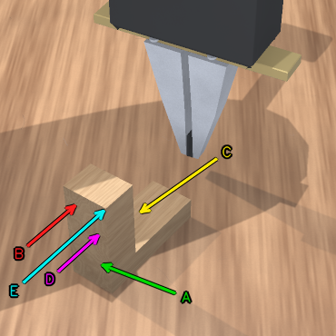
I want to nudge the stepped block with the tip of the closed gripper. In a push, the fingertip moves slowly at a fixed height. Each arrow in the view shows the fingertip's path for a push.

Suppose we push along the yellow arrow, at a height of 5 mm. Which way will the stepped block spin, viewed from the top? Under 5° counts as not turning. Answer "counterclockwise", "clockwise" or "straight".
counterclockwise
